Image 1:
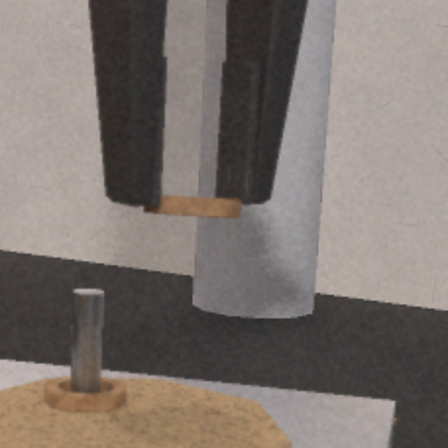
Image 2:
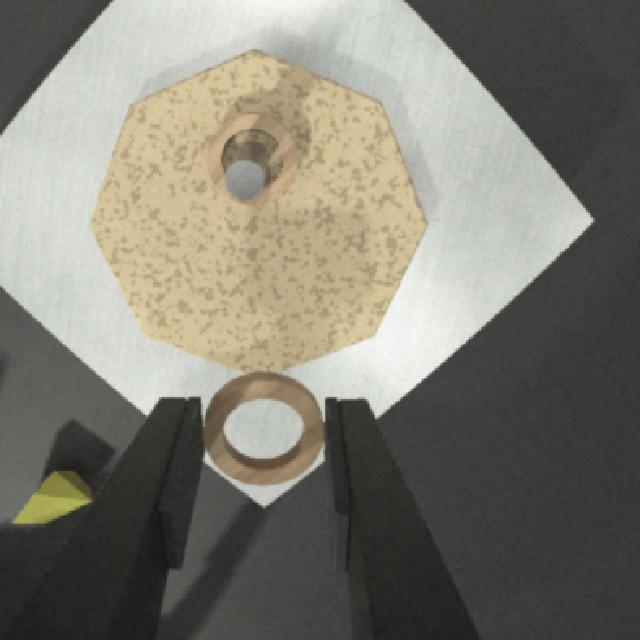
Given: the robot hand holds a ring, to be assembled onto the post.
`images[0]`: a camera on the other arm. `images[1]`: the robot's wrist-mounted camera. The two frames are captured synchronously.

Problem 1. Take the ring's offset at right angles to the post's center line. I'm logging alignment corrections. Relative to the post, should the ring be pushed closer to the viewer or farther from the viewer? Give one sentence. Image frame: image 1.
It should be pushed farther from the viewer.

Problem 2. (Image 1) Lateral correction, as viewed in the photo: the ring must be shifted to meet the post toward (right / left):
Left

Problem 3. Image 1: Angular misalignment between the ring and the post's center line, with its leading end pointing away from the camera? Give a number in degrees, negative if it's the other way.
-6

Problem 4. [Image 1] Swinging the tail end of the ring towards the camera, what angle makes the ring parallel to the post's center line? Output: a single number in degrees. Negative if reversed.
+6
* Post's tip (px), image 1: (88, 291)
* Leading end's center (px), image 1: (191, 215)
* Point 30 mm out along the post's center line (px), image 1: (91, 178)
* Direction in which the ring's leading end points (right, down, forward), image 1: [-0.06, 0.99, 0.12]
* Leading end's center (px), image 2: (263, 424)
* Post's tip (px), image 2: (244, 179)
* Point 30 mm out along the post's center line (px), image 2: (231, 214)
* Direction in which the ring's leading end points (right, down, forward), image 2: [-0.07, -0.20, 0.98]
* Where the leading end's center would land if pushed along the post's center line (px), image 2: (267, 365)
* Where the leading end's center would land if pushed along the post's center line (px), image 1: (186, 321)

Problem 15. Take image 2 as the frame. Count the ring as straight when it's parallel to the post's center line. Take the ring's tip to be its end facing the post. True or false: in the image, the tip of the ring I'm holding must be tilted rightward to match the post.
True

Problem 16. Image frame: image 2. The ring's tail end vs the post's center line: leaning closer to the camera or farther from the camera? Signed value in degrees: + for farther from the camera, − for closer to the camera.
-5
